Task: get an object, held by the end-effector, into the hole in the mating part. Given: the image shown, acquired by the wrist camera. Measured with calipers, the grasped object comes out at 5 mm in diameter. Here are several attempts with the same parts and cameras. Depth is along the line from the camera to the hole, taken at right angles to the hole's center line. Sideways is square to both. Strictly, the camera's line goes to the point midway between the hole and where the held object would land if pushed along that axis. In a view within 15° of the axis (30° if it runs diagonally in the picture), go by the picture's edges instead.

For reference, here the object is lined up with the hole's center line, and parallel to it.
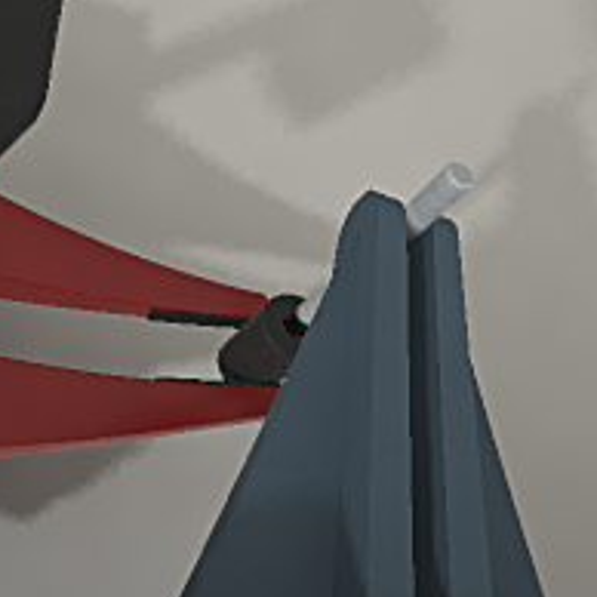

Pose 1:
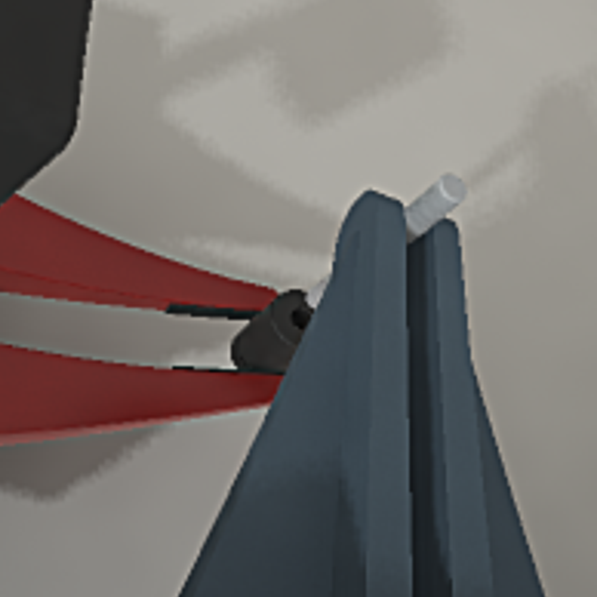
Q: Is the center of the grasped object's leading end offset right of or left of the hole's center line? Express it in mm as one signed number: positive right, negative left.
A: -1.0
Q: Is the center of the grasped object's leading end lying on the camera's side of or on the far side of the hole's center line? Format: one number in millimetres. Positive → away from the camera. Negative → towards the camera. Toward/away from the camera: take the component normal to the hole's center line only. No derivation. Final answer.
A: -4.1
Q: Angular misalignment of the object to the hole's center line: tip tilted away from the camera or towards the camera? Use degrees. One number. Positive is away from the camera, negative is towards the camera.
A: 6
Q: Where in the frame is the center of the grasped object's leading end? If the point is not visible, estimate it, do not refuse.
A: (316, 299)

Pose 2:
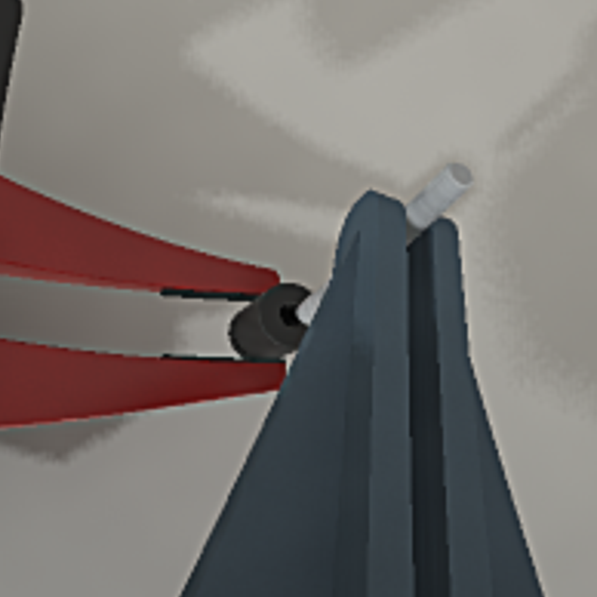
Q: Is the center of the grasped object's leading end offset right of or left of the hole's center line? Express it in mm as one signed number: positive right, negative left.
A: -0.1
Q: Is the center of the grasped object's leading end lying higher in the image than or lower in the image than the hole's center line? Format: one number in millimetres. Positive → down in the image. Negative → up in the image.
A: 2.2
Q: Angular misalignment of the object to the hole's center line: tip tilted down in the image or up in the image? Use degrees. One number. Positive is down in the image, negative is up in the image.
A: 12
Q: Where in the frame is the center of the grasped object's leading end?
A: (307, 314)

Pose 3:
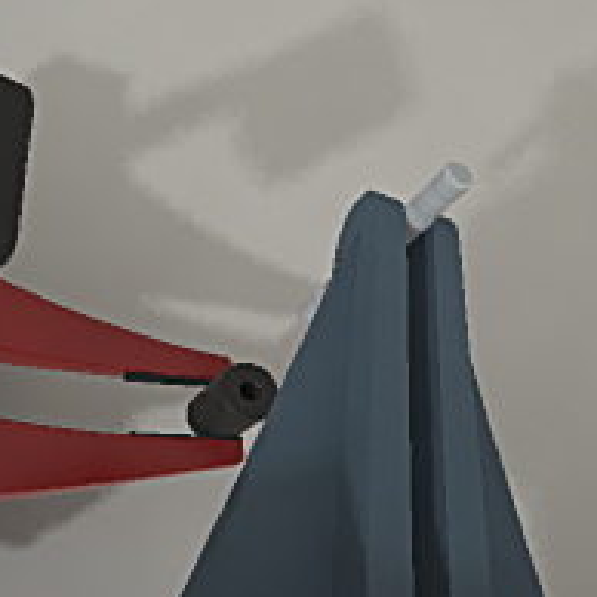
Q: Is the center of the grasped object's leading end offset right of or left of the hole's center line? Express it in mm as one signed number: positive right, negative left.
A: -2.5
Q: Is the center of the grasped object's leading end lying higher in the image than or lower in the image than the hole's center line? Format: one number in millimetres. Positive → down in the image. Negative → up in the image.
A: -4.5
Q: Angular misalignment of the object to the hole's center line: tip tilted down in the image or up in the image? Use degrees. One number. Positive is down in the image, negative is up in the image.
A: 0
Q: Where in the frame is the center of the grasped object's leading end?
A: (308, 315)

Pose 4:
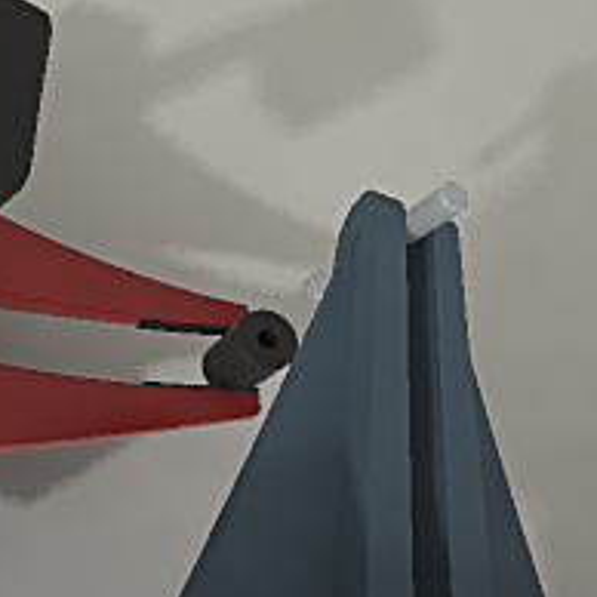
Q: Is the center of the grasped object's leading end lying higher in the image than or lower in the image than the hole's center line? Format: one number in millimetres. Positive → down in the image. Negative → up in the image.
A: -3.8
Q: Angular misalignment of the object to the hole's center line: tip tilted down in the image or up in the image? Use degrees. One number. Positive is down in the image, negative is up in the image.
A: -8
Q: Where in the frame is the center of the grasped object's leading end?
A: (313, 288)
